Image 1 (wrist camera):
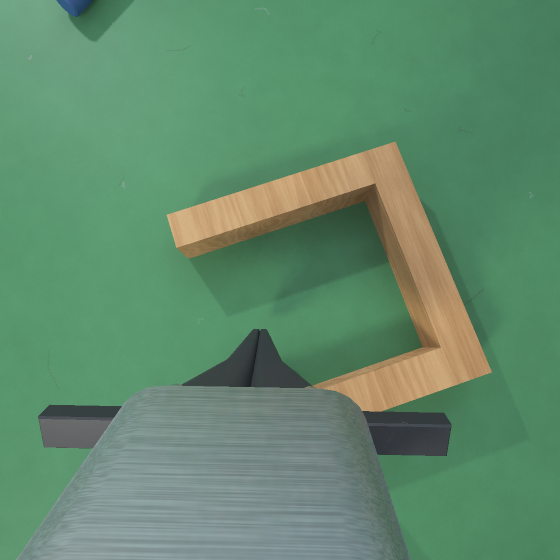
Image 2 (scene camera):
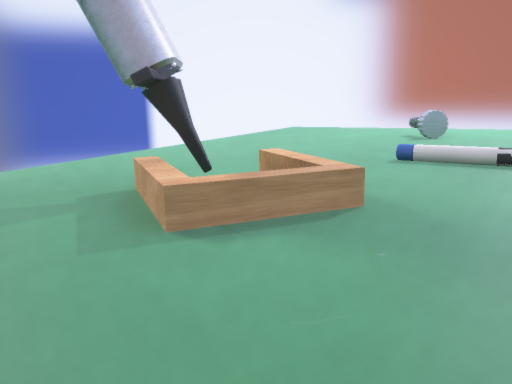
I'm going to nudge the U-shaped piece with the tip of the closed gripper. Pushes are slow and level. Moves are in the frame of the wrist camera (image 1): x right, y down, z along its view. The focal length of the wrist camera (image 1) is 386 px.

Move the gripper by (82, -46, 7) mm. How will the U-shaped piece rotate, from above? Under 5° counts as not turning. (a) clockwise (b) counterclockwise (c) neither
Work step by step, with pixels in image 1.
The push goes from (260, 334) to (446, 228).
In image 1, it goes mostly right.
The center of mass is at (345, 285).
The push's line passes through the center of mass.
Pushing right, through the center of mass, slides it with almost no turn.
Answer: c

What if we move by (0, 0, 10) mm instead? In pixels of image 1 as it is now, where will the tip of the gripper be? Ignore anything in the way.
(261, 330)
